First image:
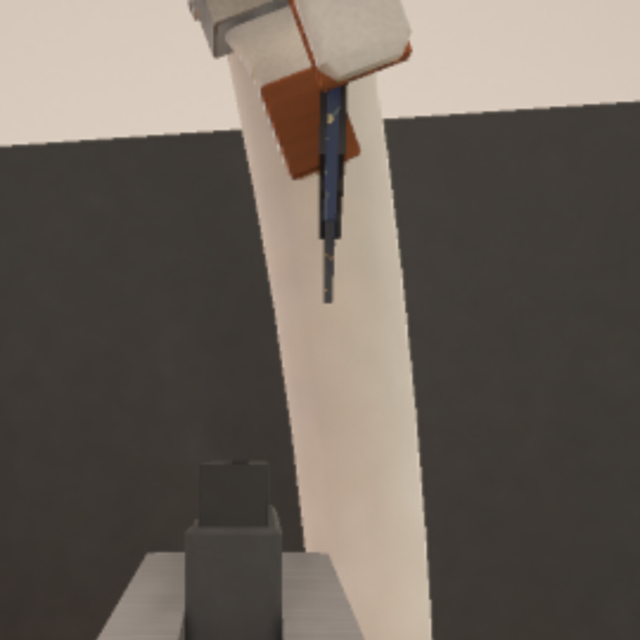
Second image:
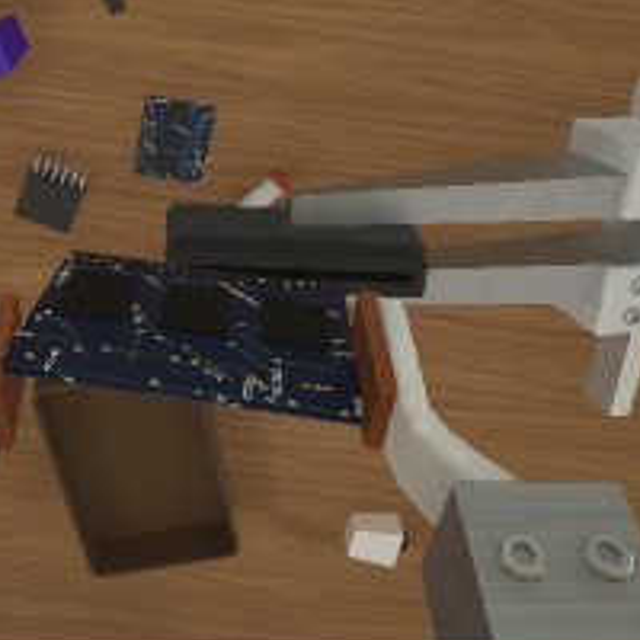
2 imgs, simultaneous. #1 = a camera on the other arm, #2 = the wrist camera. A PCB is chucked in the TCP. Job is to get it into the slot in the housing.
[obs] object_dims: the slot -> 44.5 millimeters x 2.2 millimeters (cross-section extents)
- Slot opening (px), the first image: (237, 462)
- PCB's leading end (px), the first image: (328, 267)
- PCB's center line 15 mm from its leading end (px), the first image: (331, 167)
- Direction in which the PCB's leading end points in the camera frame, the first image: [-0.03, 1.00, 0.00]
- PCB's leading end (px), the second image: (205, 272)
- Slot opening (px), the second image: (299, 275)
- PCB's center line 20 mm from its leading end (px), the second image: (192, 328)
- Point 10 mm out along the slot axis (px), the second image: (306, 298)
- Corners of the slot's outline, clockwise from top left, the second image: (187, 265), (412, 274), (410, 284), (186, 275)
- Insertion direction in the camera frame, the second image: [0.00, -0.37, 0.93]
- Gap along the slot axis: 28.8 mm
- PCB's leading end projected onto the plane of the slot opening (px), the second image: (201, 208)
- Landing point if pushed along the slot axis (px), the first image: (327, 460)

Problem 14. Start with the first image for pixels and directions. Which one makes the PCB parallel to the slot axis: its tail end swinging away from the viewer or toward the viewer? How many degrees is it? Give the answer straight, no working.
Toward, 6.4°

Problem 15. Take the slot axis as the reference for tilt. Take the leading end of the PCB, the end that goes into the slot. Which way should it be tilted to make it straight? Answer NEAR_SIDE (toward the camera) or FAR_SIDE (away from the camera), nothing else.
FAR_SIDE

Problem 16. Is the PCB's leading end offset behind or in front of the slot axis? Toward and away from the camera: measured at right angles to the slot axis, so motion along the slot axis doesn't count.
Behind

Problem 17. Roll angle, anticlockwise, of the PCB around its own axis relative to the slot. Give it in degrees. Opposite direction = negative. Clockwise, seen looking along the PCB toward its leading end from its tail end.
-3.3

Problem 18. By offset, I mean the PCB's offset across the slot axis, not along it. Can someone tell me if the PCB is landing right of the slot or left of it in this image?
It's landing right of it.

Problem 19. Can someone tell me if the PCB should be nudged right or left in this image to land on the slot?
It should be nudged left.

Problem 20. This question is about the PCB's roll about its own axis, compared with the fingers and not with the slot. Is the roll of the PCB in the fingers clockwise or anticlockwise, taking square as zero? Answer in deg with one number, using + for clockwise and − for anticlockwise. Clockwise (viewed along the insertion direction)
6.3
